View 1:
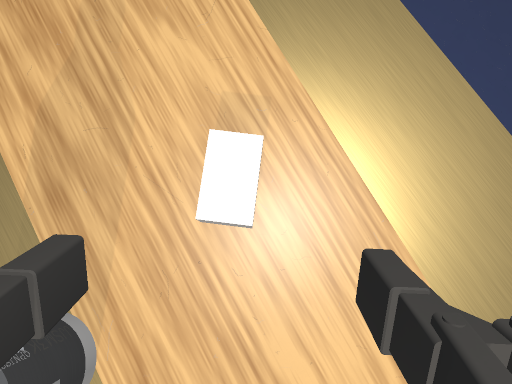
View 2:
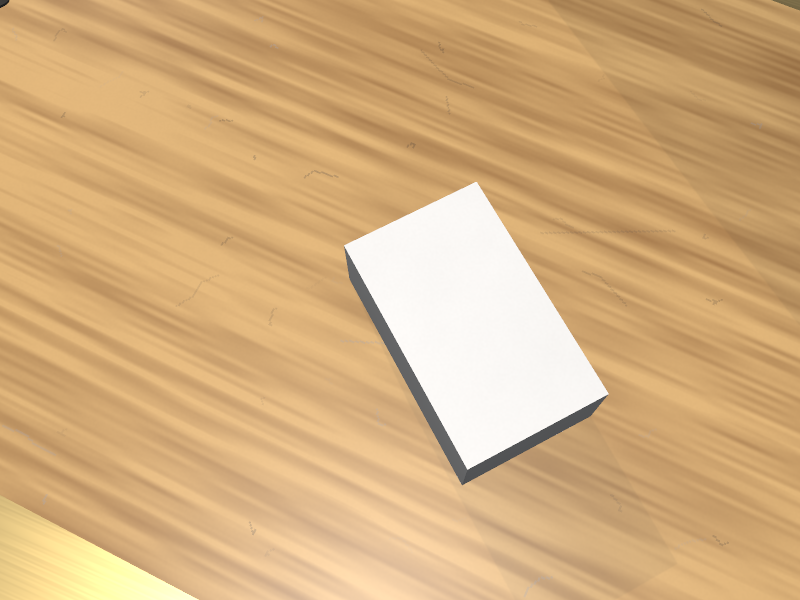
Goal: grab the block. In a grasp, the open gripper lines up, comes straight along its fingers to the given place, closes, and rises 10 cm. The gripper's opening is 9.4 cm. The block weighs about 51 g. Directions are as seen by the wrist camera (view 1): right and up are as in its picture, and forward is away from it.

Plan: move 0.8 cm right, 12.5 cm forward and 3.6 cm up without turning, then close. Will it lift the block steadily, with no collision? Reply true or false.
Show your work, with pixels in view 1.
Open fingertips: [186, 177] and [315, 183]
Their height above the table: 0.8 cm
Way in: clear.
The fingers overlap it by 2.1 cm from their tips.
Width at the pads: 3.7 cm
Once gripped, the pads press on it head-on.
Weight: about 51 g
Center of mass: [231, 179]
The pads can hold that.
Answer: true

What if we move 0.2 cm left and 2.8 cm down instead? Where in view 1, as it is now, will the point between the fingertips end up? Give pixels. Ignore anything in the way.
[215, 350]

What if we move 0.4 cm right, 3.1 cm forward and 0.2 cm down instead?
[239, 258]

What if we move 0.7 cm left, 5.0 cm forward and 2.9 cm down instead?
[219, 302]

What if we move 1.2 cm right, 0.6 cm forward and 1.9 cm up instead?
[257, 215]
